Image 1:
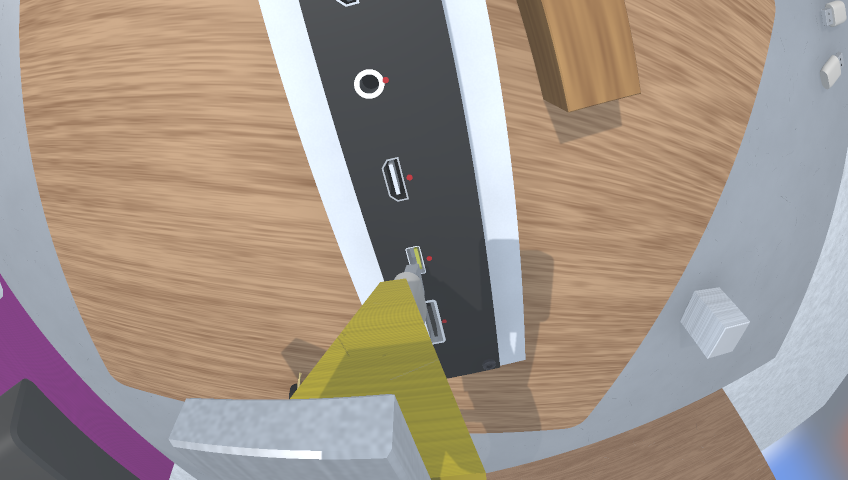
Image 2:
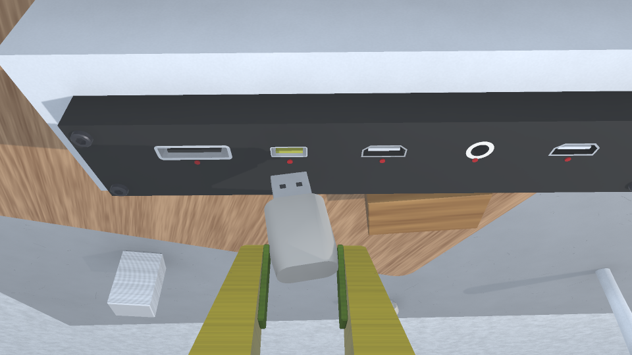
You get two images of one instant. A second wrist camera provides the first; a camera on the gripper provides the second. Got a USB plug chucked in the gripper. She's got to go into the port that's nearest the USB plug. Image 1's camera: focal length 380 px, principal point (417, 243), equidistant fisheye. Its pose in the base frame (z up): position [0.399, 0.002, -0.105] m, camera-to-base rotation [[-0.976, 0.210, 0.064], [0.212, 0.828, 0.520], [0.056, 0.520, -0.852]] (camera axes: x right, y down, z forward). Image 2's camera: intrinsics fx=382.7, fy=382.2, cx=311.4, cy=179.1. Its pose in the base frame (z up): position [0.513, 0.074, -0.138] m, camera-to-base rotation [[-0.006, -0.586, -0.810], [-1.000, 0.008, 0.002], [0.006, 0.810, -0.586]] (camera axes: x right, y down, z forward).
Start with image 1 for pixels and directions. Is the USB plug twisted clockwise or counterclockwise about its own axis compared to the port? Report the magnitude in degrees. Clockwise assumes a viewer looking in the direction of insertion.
Clockwise, 2 deg
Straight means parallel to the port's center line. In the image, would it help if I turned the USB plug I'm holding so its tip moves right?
No
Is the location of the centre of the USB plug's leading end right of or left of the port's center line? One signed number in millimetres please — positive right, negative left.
-0.7
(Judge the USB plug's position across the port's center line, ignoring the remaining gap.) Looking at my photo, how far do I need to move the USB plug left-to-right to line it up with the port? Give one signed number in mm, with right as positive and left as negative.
+0.7 mm
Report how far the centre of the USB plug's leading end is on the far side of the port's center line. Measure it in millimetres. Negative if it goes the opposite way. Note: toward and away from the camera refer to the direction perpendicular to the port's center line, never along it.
-0.2
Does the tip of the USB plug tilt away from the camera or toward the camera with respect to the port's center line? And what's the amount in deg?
Away, 9 deg
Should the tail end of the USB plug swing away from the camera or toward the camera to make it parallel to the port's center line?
Away
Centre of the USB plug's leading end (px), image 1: (415, 279)
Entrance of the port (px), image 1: (415, 260)
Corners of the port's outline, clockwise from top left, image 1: (406, 249), (418, 246), (425, 272), (413, 274)
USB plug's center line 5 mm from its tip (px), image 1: (413, 286)
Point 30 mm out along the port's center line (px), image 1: (420, 313)
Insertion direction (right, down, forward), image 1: [-0.06, -0.52, 0.85]
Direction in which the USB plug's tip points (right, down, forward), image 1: [0.13, -0.39, 0.91]
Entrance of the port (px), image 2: (289, 152)
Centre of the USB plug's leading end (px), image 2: (288, 177)
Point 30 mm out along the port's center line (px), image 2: (286, 227)
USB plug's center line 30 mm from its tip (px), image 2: (303, 252)
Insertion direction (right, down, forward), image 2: [-0.01, -0.81, 0.59]
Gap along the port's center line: 11.8 mm
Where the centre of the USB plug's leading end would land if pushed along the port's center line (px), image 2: (289, 150)
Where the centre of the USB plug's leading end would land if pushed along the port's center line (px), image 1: (414, 260)
